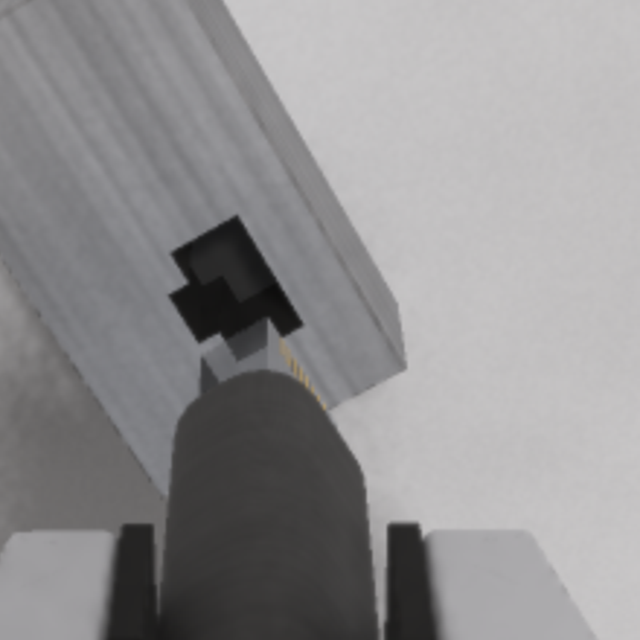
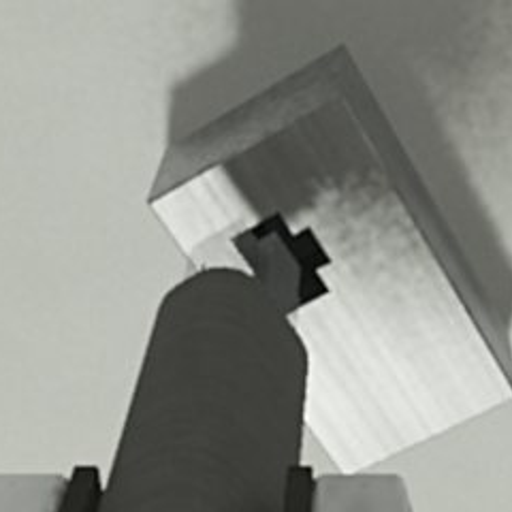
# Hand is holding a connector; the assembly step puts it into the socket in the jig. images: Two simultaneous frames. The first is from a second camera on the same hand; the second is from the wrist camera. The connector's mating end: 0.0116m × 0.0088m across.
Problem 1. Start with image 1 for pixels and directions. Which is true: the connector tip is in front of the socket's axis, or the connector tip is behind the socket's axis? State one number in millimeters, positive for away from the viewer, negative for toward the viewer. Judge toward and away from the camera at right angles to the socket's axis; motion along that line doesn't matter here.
4.6
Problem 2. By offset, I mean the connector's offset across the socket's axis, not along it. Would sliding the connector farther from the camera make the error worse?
Yes
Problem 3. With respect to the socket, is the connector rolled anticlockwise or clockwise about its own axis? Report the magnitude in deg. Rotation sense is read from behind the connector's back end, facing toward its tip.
2° anticlockwise
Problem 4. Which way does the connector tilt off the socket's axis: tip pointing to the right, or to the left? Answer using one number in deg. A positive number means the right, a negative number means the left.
0
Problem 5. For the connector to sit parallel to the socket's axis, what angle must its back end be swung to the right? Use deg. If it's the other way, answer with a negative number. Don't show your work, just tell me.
0
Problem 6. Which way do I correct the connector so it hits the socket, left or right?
left
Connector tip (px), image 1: (270, 388)
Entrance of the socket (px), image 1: (237, 289)
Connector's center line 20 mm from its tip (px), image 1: (270, 490)
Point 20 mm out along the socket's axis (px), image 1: (234, 377)
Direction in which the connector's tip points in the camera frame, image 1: [0.01, -0.51, 0.86]
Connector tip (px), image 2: (246, 272)
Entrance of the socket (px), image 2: (281, 265)
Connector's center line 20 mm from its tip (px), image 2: (230, 362)
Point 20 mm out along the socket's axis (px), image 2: (269, 347)
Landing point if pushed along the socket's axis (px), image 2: (254, 229)
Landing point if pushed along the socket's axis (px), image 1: (269, 338)
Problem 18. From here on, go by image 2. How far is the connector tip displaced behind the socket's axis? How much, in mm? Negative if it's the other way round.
-4.0
